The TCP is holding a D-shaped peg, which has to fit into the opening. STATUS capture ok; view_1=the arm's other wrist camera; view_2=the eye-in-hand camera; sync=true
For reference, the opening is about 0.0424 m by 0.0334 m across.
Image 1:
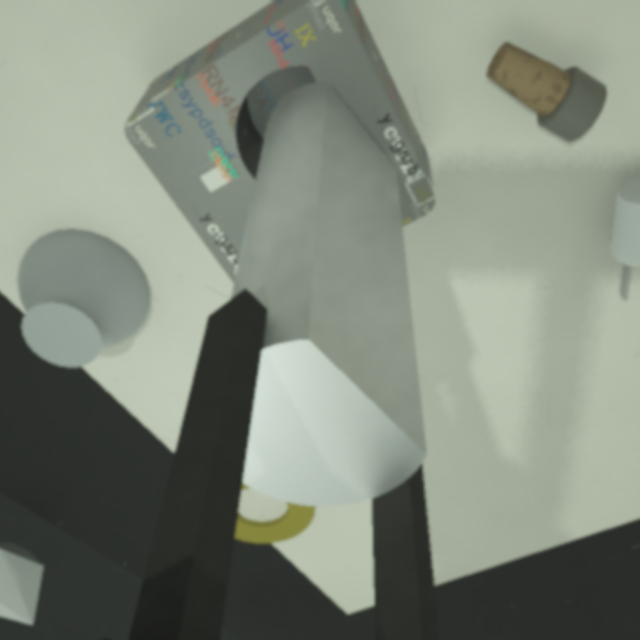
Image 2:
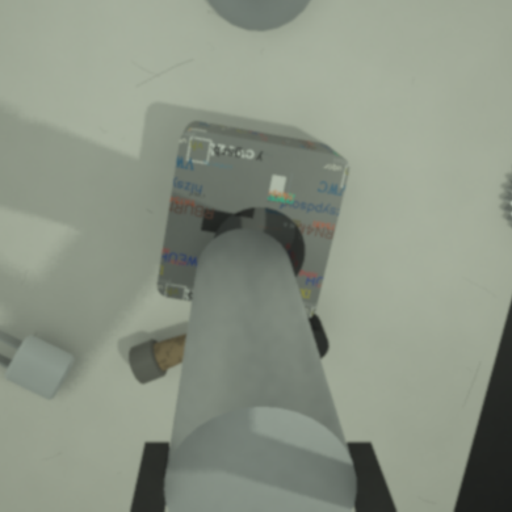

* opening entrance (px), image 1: (302, 137)
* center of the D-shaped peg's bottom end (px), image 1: (332, 151)
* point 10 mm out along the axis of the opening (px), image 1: (300, 150)
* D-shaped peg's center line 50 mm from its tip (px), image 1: (328, 231)
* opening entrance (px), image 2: (258, 252)
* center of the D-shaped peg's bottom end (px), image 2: (244, 274)
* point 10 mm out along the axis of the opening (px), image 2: (259, 260)
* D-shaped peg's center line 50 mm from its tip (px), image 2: (248, 328)
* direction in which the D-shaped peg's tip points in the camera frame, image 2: [0.00, -0.26, 0.97]
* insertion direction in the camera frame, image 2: [-0.01, -0.26, 0.97]
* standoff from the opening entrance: 8.9 mm
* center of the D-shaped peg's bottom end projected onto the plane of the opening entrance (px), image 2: (243, 266)
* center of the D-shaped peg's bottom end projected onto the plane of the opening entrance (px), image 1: (332, 140)
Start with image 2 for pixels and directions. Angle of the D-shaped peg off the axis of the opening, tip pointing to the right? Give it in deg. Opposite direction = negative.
+1
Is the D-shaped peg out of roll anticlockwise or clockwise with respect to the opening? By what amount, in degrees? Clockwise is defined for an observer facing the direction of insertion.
anticlockwise, 10°
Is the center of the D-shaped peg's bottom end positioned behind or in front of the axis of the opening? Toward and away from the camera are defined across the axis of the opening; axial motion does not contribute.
behind
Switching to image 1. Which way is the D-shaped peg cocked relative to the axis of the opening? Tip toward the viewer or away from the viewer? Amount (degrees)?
toward, 1°
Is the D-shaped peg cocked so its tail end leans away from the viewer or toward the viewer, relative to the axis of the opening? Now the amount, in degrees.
away, 1°
